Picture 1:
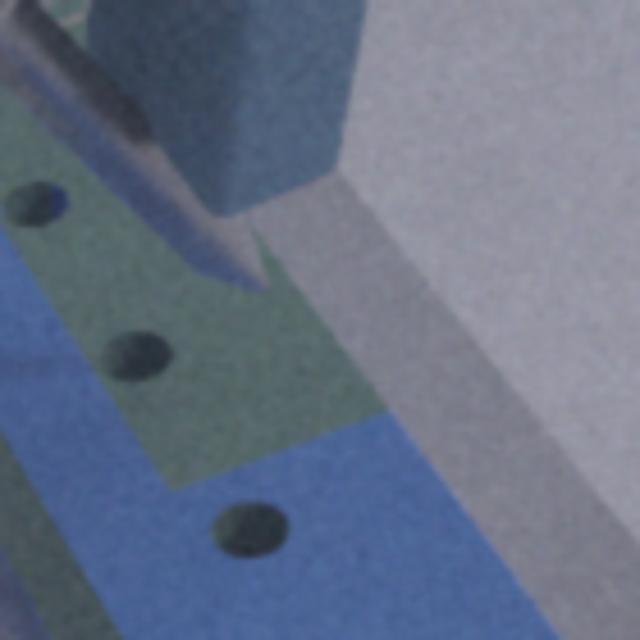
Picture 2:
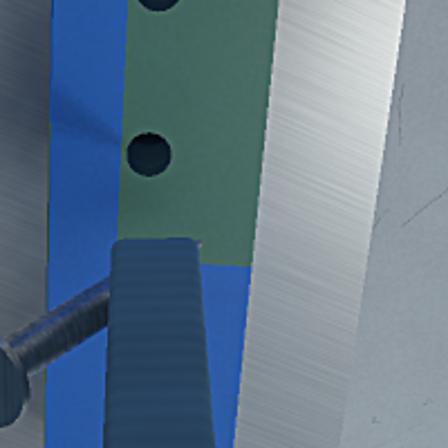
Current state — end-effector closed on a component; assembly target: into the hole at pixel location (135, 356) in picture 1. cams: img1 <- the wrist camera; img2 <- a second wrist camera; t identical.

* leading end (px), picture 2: (200, 243)
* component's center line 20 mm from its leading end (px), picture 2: (108, 300)
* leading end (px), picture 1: (264, 288)

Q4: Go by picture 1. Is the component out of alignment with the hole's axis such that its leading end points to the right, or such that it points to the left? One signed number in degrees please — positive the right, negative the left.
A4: 29

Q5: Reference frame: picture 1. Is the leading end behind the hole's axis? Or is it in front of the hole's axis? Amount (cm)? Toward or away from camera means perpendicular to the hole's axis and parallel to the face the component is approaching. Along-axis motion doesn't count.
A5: 0.44 cm in front

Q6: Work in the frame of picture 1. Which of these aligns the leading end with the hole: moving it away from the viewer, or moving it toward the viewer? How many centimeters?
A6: 0.44 cm away
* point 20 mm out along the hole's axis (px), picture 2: (149, 206)

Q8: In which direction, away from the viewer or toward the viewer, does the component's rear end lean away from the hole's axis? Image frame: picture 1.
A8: toward

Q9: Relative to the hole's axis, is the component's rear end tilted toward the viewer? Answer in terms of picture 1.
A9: yes
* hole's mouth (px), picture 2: (148, 154)
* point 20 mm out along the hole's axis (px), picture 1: (134, 141)
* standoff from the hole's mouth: 0.99 cm
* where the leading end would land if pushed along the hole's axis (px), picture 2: (197, 216)
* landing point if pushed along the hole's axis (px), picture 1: (258, 389)
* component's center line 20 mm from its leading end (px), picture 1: (132, 156)
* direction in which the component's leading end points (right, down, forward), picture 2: [0.55, -0.38, 0.74]

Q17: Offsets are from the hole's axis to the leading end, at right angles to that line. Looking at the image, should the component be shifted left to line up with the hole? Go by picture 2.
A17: Yes

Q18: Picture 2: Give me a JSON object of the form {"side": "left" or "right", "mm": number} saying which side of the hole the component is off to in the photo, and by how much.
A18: {"side": "right", "mm": 5.9}
